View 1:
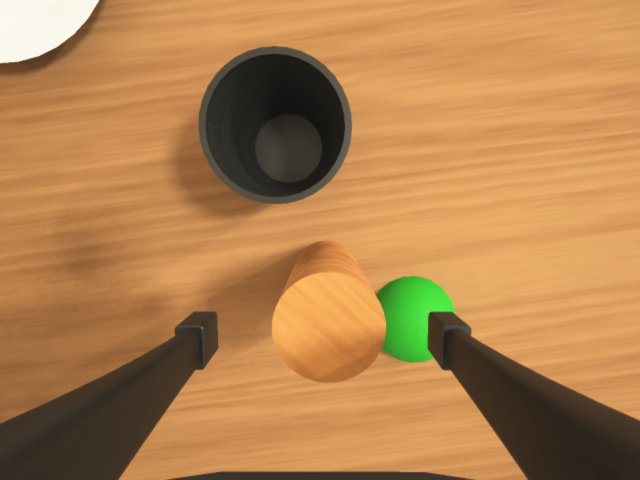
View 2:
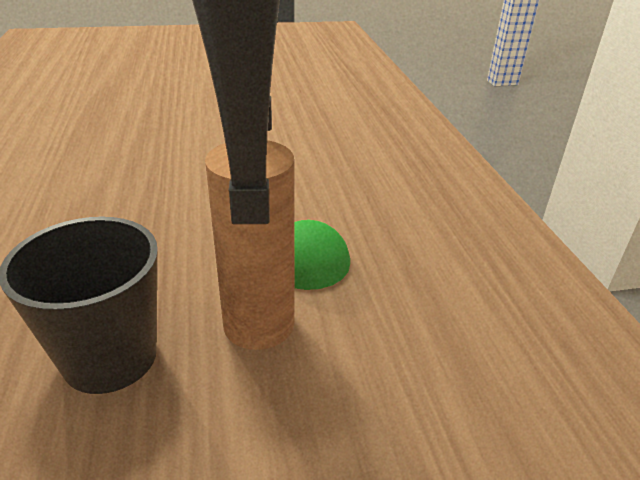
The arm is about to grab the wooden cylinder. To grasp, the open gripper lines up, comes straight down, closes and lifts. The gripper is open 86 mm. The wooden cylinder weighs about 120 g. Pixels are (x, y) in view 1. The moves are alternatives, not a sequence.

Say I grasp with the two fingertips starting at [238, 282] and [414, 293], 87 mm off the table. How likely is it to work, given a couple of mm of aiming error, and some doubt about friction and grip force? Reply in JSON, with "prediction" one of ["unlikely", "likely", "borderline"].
{"prediction": "likely"}

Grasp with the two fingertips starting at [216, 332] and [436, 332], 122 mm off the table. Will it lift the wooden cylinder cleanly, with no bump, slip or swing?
No

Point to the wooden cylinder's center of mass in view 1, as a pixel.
[326, 291]

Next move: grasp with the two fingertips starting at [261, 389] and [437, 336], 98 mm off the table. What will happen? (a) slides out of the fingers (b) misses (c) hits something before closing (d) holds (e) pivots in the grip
a

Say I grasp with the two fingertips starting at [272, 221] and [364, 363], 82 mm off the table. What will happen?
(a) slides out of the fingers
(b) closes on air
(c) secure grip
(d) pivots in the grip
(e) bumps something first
c

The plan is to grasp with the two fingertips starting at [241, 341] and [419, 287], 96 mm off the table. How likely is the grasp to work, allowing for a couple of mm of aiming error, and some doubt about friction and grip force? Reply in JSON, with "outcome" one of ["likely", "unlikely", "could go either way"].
{"outcome": "likely"}

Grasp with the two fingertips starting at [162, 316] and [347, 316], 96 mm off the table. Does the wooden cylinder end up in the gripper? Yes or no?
No
